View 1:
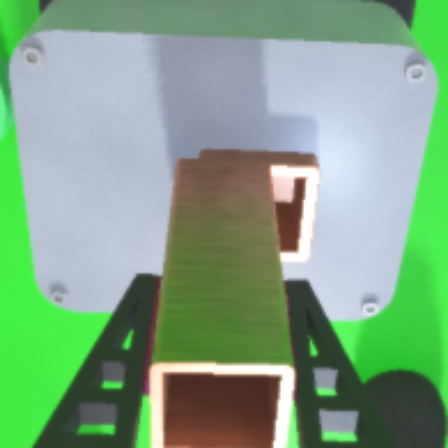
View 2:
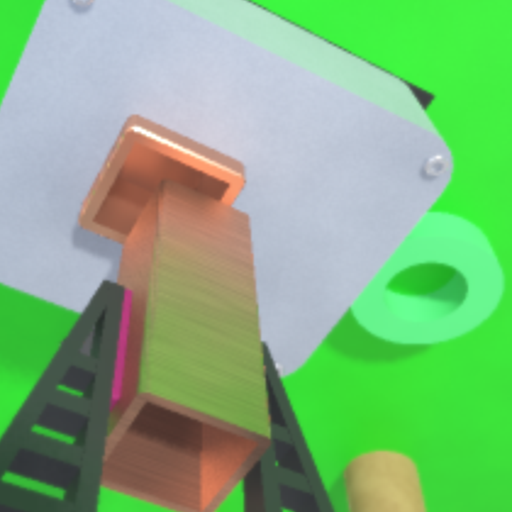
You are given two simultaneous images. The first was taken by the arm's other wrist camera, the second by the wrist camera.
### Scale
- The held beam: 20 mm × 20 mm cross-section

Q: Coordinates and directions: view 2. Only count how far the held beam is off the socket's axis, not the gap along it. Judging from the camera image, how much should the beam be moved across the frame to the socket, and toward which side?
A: 5.3 mm toward the left

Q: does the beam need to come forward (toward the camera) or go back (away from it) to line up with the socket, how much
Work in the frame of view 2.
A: forward, 6.8 mm

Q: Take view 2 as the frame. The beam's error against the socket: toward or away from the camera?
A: Away

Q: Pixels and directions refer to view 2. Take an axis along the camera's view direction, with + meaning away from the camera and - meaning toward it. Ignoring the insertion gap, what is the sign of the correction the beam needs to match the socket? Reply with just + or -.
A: -
